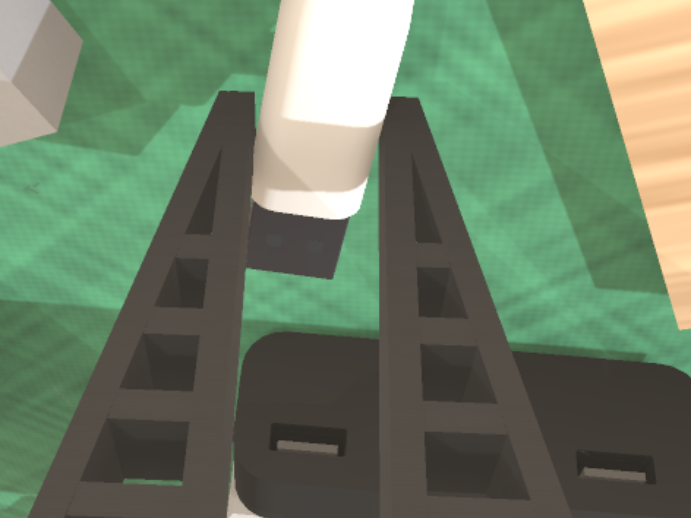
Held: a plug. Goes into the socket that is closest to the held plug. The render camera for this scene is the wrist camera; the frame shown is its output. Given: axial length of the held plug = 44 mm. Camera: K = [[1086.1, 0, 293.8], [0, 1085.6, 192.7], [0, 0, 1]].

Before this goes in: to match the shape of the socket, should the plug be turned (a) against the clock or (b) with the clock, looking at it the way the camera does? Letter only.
b
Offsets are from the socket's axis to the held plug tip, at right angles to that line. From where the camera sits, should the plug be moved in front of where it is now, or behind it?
in front
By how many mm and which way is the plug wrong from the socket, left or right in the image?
4.6 mm left
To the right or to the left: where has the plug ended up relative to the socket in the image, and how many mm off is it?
To the left, 4.6 mm
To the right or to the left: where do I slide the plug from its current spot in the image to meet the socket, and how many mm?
To the right, 4.6 mm
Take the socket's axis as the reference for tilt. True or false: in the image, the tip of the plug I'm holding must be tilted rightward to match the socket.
True
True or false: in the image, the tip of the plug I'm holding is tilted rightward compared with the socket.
False
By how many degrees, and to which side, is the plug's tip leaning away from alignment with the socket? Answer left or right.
7.3 degrees, left
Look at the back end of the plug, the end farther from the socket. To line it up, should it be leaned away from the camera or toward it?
Toward it
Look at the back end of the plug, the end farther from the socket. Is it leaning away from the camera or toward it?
Away
